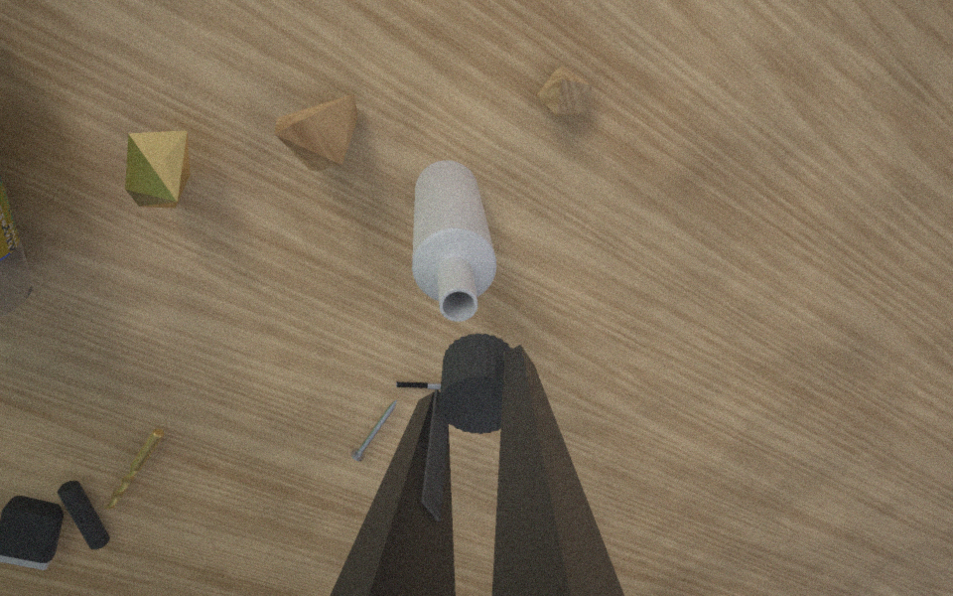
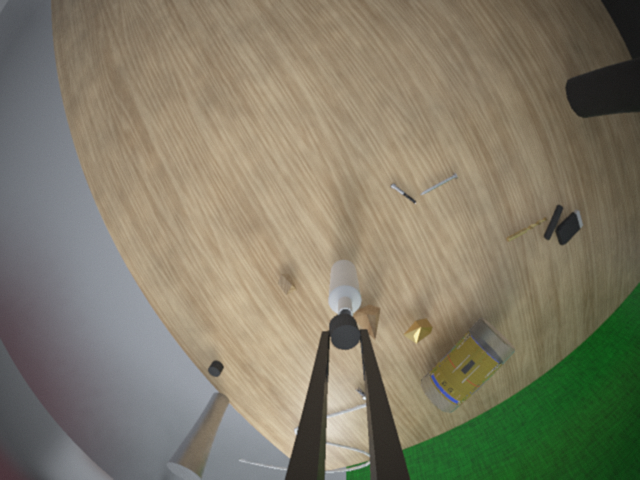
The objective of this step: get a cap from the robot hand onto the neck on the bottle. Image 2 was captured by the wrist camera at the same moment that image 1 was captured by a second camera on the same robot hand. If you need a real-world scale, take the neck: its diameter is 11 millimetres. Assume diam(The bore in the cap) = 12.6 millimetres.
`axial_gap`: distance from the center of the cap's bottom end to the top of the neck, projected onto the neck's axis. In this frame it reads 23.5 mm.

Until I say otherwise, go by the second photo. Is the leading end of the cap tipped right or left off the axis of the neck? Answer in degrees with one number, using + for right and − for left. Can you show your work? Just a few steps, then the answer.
Leading end at [342, 325]
10 mm back along its center line: [344, 333]
If it were straight, that would be at [342, 333]
The difference has a component of 1.8 px right
At about 1.63 px/mm, that's 1.8 / 1.63 = 1.1 mm
Its rear end leans asin(1.1 / 10) = 6° that way, so its leading end points left
Final answer: -6
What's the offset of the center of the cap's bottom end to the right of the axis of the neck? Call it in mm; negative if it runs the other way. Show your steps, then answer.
Leading end at [342, 325], neck at [345, 314]
Gap along the axis ≈ 23.5 mm
Pushed straight on, it lands at [342, 309]
Its miss has a component of 2.8 px left
Scale that way ≈ 1.37 px/mm
Offset = 2.8 / 1.37 = 2.0 mm
Final answer: -2.0
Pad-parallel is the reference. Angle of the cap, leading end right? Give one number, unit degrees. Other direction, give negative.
-6
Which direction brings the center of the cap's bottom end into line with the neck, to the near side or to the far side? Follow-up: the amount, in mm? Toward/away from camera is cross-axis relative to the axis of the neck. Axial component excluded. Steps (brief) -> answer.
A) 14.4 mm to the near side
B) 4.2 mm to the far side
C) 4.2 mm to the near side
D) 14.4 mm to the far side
The second photo: leading end at [342, 325], neck at [345, 314]
The first photo: leading end at [479, 362], neck at [458, 305]
Let g be the gap along the axis, d the offset away from the second photo's camera, and s the offset to the right in the second photo
s ≈ -2.0 mm
In the second photo it looks 7.4 mm out along the axis: 0.47 g + 0.88 d + 0.01 s = 7.4
In the first photo it looks 14.6 mm out along the axis: 0.51 g - 0.77 d + 0.39 s = 14.6
Solving: g = 23.7 mm, d = -4.2 mm
Final answer: B
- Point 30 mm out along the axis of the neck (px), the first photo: [465, 370]
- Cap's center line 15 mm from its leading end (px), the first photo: [479, 405]
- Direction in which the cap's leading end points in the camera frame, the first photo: [0.01, -0.57, 0.82]
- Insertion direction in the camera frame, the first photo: [-0.08, -0.51, 0.85]
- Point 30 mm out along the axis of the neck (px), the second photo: [346, 336]
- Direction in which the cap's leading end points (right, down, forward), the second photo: [-0.06, -0.21, 0.98]
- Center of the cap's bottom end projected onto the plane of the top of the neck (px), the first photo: [472, 312]
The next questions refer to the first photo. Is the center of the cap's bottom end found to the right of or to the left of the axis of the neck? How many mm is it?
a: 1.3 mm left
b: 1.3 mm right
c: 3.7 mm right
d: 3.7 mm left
c
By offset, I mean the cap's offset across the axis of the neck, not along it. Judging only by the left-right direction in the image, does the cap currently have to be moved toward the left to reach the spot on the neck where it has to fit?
Yes
